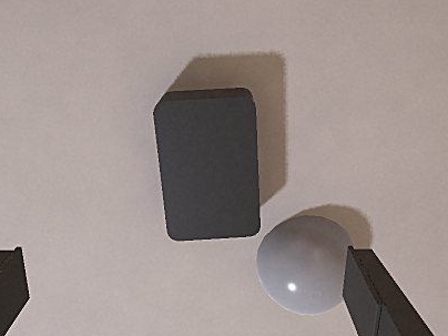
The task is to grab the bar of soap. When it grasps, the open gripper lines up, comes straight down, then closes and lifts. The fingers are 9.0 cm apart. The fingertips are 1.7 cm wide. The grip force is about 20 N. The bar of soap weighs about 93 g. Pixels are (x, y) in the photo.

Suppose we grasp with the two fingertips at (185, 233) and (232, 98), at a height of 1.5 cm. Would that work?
No.
